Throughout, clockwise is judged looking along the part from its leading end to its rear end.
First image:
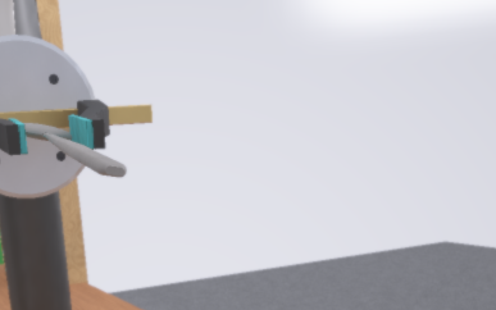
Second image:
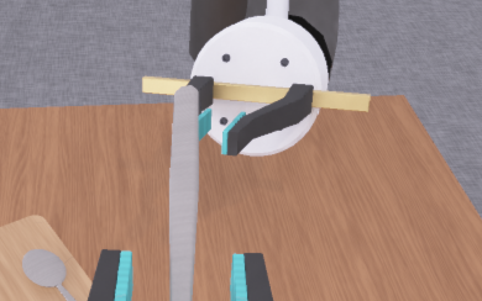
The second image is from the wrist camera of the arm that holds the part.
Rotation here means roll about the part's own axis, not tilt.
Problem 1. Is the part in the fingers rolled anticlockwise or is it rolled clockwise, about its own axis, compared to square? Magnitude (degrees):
Clockwise, 11.5 deg

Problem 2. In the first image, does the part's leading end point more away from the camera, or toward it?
Toward
